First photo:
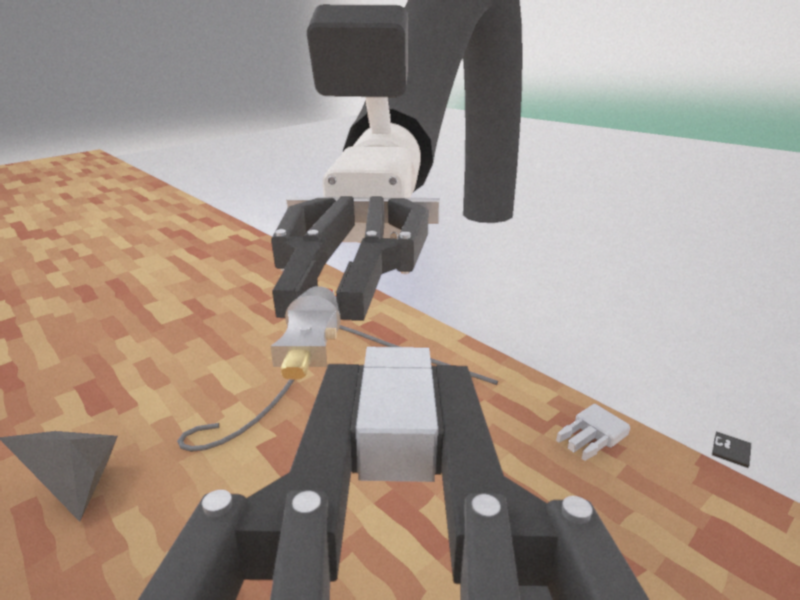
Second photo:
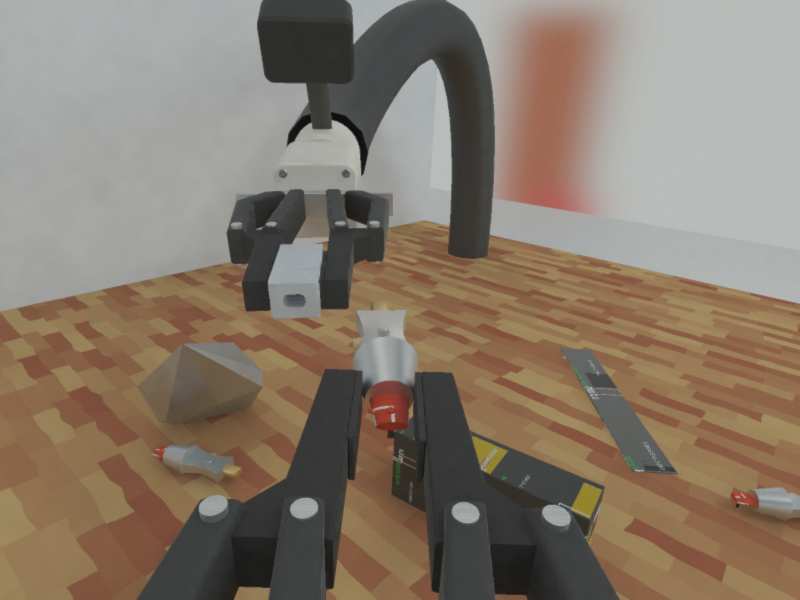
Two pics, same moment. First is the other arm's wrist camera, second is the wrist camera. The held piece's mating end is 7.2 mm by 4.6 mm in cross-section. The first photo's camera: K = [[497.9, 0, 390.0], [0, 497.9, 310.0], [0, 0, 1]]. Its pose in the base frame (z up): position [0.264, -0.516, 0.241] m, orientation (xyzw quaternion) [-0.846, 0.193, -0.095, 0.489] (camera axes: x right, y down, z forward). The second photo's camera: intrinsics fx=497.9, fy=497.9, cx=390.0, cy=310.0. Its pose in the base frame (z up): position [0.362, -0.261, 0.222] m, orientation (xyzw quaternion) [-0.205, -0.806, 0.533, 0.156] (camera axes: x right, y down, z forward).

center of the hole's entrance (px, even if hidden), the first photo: [397, 369]
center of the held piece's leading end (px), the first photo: [292, 373]
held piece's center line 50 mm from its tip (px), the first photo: [319, 302]
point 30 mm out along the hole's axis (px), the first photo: [398, 322]
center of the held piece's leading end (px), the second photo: [379, 306]
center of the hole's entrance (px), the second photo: [294, 300]
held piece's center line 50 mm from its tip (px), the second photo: [389, 396]
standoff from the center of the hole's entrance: 0.9 mm
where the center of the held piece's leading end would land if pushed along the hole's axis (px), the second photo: [379, 304]
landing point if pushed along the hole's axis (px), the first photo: [292, 375]
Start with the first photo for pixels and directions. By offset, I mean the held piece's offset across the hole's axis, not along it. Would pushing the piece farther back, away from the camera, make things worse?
Yes
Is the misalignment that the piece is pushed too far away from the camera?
Yes
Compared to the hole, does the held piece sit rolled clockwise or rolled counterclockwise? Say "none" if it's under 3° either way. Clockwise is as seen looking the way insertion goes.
none
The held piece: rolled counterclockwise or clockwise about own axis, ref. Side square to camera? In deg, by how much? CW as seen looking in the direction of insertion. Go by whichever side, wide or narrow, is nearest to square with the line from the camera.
clockwise, 23°
